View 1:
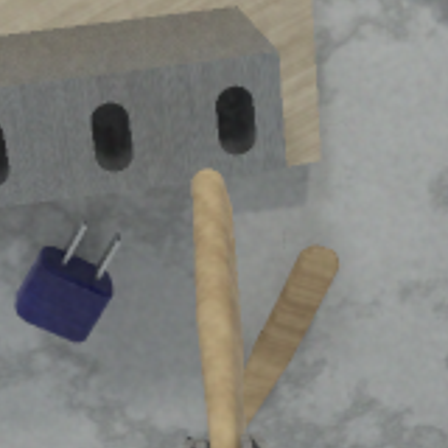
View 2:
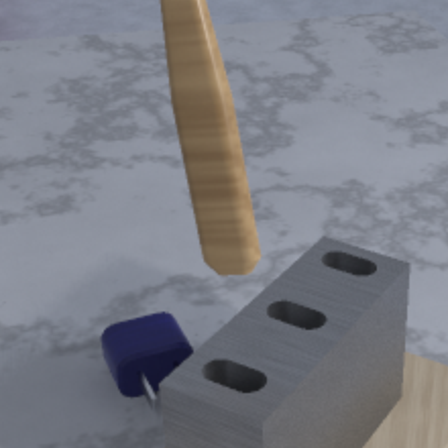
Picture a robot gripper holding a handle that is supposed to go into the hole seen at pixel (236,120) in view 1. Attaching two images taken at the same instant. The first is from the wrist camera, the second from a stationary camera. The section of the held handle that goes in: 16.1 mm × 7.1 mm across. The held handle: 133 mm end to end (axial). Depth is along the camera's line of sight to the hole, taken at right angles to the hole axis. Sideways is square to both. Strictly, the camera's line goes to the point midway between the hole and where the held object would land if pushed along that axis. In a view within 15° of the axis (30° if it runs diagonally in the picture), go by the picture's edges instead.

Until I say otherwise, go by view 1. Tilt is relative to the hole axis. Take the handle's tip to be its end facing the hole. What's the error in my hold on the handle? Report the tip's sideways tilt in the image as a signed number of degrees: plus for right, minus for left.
12.8°
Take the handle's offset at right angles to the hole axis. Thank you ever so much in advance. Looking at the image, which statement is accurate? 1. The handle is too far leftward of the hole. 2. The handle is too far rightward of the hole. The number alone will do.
1
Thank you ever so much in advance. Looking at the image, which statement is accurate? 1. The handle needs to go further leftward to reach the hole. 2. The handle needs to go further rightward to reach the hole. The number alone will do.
2
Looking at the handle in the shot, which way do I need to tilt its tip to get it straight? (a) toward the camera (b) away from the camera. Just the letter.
b
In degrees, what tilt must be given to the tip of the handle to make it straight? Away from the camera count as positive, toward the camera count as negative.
+11.7°
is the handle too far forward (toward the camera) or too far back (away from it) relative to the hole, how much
too far back, 1.8 mm
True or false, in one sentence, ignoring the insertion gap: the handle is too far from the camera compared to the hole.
True, it is too far from the camera.
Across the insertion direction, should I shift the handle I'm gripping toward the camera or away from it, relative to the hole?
I should shift it toward the camera.
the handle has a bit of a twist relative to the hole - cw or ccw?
ccw
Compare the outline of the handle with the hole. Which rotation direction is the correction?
Clockwise
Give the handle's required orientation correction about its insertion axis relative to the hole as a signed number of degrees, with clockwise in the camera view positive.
10.0°
